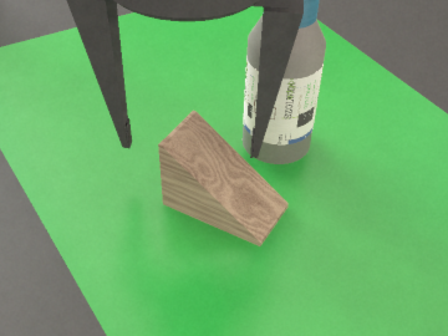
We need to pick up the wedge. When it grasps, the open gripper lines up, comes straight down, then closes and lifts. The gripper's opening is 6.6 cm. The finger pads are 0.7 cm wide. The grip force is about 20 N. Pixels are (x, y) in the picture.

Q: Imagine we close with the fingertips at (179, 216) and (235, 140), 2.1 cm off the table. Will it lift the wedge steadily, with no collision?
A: Yes.
